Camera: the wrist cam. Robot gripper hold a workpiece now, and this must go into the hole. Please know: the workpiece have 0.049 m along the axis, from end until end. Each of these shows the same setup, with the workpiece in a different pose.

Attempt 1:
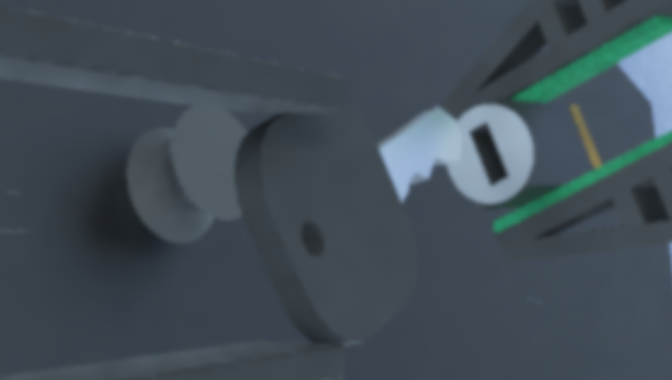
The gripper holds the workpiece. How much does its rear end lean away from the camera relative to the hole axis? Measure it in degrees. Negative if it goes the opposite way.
-8
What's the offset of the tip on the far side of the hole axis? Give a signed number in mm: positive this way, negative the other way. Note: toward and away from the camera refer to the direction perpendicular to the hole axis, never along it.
2.6
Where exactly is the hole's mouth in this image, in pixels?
[489, 154]
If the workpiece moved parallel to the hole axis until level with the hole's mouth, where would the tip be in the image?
[473, 131]
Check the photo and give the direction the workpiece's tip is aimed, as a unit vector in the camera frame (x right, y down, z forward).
[0.35, -0.34, 0.88]

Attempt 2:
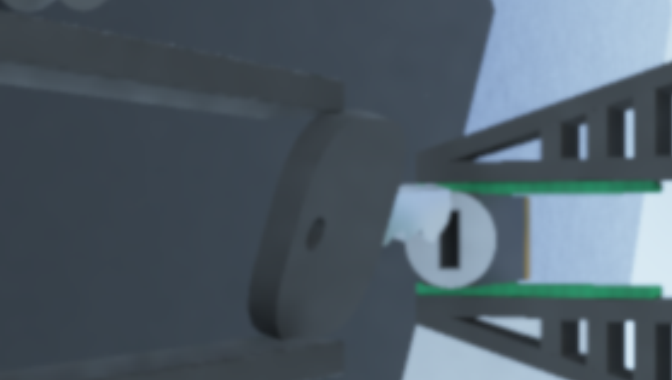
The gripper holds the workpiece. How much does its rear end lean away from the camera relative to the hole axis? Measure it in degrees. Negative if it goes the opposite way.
0
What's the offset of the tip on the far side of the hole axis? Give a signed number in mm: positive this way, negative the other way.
-0.9
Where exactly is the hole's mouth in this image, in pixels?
[450, 239]
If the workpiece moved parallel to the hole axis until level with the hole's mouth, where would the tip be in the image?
[456, 213]
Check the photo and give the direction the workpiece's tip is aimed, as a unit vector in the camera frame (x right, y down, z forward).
[0.31, -0.05, 0.95]

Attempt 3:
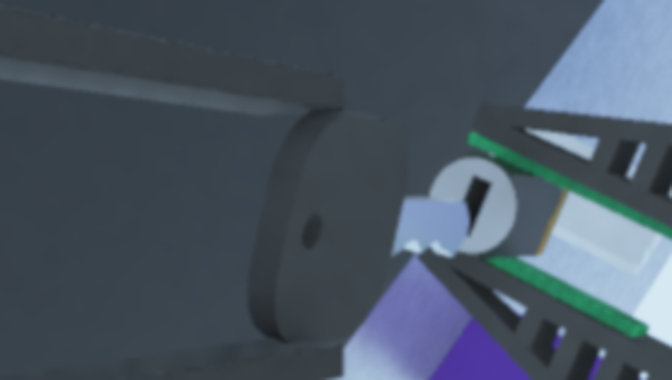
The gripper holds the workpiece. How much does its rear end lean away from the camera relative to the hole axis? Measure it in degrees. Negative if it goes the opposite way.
0
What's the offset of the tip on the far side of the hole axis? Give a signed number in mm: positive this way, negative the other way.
-2.4
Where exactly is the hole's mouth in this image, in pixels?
[471, 205]
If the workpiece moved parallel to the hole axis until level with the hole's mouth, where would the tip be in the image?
[487, 227]
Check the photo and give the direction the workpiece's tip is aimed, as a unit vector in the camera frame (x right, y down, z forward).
[0.38, 0.00, 0.93]

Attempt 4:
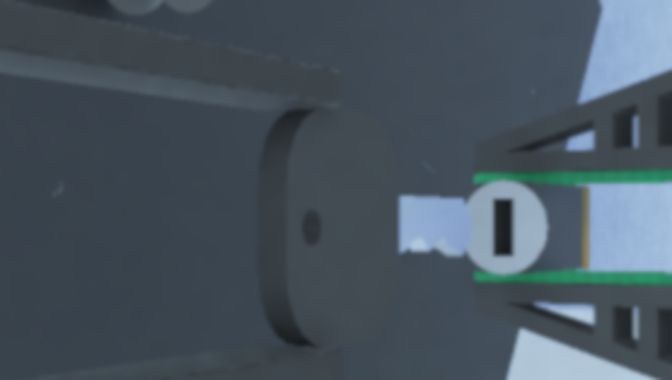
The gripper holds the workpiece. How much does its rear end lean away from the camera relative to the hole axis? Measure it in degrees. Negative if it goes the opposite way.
0
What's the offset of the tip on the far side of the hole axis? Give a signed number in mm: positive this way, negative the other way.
0.0
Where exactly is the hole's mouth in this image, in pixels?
[503, 227]
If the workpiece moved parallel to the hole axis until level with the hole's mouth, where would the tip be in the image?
[503, 227]
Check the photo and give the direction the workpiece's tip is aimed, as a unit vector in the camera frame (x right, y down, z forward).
[0.39, 0.00, 0.92]

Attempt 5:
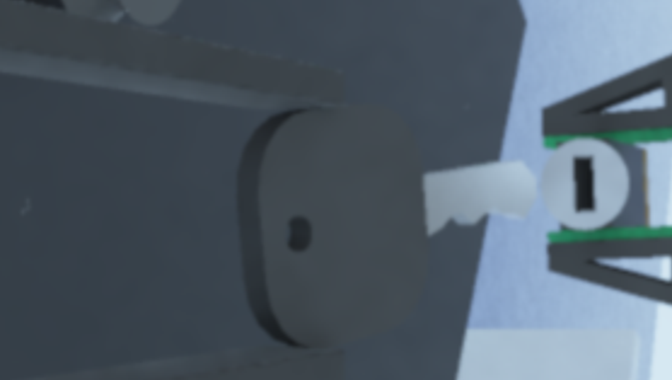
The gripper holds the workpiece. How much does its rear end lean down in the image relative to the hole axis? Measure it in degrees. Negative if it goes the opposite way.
8
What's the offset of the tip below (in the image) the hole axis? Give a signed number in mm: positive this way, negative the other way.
1.3
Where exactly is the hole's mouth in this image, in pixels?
[584, 184]
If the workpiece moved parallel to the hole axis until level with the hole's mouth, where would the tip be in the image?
[581, 193]
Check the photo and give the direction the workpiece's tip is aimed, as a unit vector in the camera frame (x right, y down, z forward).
[0.62, -0.14, 0.78]

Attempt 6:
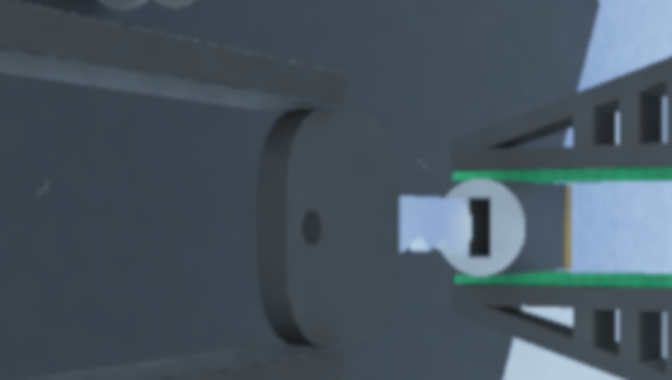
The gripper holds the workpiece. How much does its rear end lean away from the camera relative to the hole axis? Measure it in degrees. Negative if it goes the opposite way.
0
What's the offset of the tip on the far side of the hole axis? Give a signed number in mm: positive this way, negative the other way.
-0.3
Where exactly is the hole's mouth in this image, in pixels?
[479, 227]
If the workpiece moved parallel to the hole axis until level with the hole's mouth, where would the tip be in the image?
[481, 227]
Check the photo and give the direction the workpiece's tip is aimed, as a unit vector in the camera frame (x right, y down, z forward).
[0.39, 0.00, 0.92]

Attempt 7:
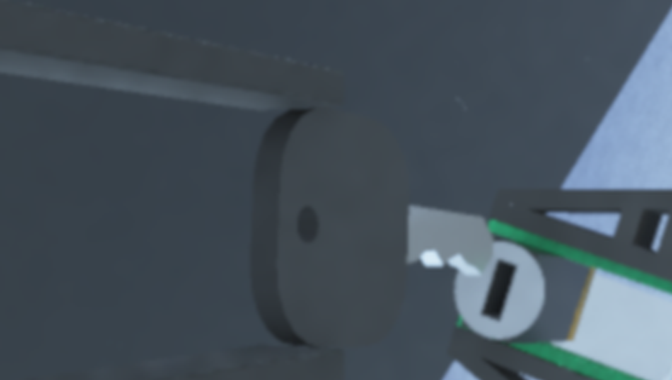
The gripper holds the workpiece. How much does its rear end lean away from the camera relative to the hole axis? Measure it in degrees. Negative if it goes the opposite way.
5
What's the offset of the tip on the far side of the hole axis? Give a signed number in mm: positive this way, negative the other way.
-1.1
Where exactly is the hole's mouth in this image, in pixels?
[499, 290]
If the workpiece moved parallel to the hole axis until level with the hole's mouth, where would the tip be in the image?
[509, 250]
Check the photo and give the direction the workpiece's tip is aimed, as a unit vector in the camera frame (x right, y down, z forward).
[0.46, 0.07, 0.88]

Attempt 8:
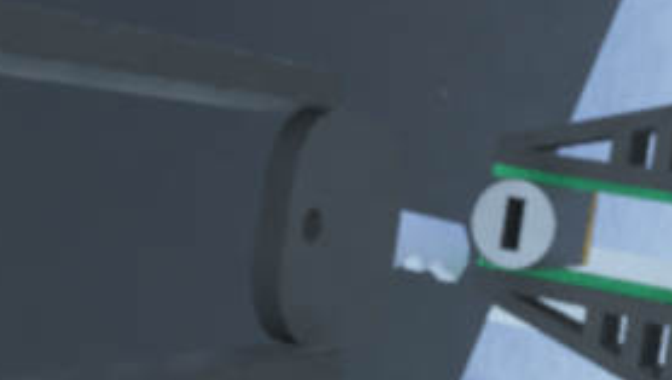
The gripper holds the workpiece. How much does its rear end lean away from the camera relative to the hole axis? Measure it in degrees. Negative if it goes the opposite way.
-1
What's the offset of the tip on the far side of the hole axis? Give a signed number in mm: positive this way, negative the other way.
-2.2
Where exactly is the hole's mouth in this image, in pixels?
[512, 224]
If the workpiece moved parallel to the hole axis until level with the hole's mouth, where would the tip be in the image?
[526, 251]
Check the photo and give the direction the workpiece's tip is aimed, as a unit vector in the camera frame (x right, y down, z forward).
[0.38, 0.09, 0.92]
